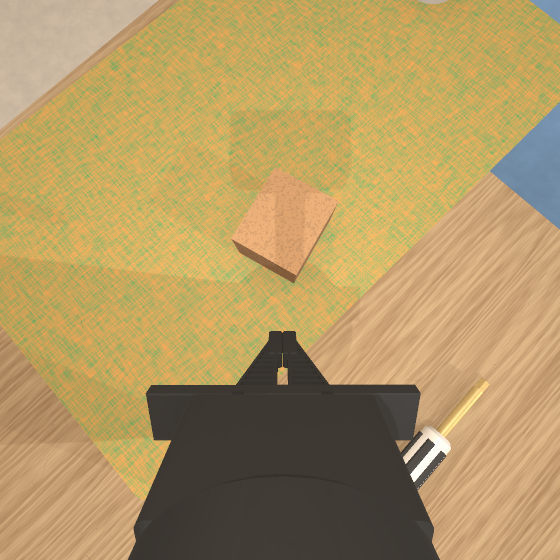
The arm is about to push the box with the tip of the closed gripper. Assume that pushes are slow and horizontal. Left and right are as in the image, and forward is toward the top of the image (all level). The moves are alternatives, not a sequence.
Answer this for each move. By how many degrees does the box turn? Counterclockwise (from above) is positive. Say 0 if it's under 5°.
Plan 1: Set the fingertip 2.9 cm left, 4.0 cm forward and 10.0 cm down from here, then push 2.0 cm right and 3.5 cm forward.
0
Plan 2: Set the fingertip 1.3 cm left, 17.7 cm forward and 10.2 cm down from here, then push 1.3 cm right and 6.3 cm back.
0
